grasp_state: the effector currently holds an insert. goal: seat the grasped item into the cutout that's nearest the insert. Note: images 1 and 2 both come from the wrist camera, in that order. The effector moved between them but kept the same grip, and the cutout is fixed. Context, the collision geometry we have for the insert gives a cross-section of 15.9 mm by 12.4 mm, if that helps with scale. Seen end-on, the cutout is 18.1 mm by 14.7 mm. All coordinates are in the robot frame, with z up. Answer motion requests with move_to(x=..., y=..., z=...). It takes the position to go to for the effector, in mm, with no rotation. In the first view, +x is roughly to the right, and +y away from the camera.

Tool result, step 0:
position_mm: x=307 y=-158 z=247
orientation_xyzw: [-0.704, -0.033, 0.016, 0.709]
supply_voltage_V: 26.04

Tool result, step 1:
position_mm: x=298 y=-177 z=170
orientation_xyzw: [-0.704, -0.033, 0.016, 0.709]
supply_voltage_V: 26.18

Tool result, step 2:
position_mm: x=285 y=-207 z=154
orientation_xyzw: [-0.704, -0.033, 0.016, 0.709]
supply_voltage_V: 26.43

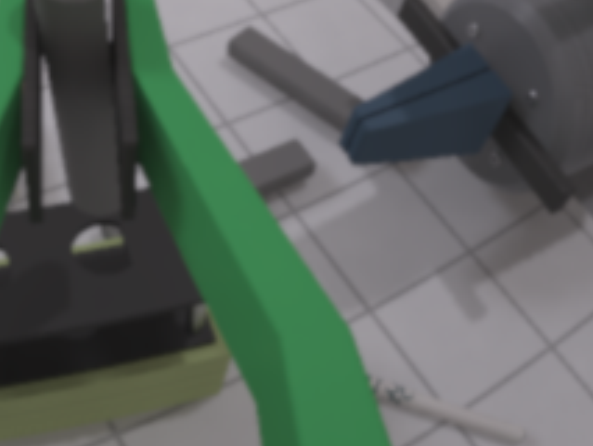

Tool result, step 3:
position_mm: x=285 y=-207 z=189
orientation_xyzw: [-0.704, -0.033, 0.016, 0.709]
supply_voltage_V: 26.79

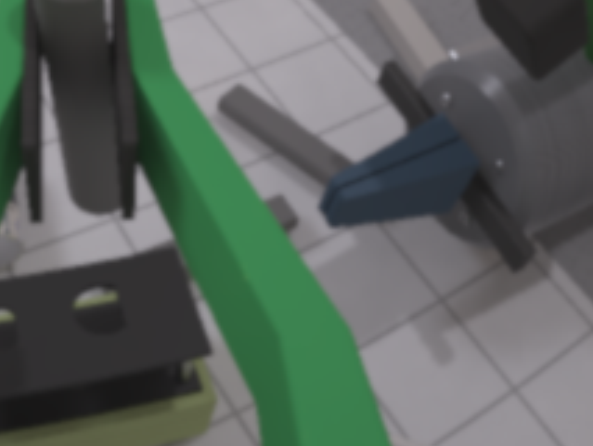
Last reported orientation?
[-0.704, -0.033, 0.016, 0.709]

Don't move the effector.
move_to(x=285, y=-207, z=189)

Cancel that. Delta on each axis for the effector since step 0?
x=-22 y=-49 z=-58
